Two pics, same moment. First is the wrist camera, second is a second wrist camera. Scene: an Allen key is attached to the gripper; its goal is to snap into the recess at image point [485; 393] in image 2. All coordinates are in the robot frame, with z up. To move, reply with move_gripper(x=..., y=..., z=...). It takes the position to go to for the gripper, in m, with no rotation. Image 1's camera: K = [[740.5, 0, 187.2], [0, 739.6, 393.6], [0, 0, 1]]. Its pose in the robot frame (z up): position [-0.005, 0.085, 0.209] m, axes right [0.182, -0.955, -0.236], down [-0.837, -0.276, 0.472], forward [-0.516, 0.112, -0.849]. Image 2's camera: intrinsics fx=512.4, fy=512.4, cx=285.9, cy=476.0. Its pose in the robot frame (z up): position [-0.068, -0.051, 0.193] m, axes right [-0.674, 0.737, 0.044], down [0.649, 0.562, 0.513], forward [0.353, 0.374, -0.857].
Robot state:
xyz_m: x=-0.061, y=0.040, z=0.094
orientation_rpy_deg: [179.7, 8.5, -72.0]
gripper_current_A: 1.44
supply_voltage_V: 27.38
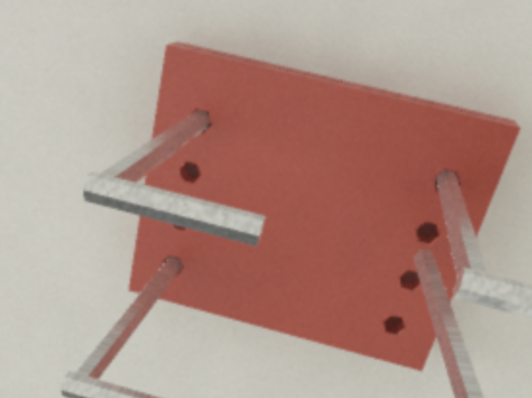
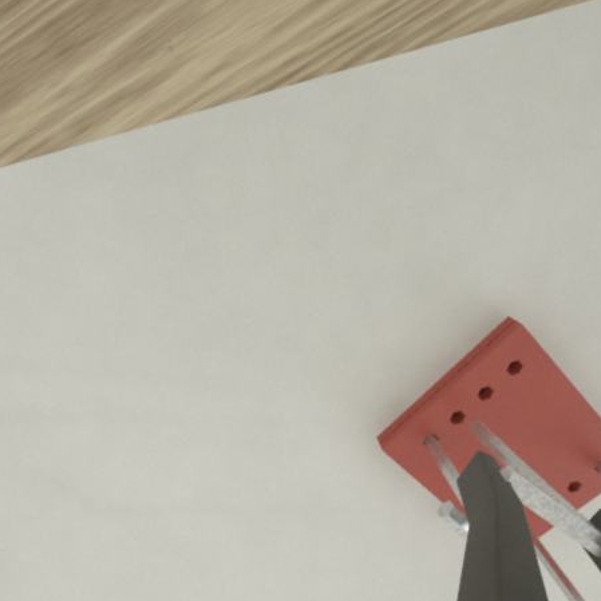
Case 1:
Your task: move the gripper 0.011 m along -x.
move_gripper(x=-0.072, y=0.040, z=0.094)
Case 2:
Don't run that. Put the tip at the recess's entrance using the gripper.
move_gripper(x=-0.071, y=0.040, z=0.083)
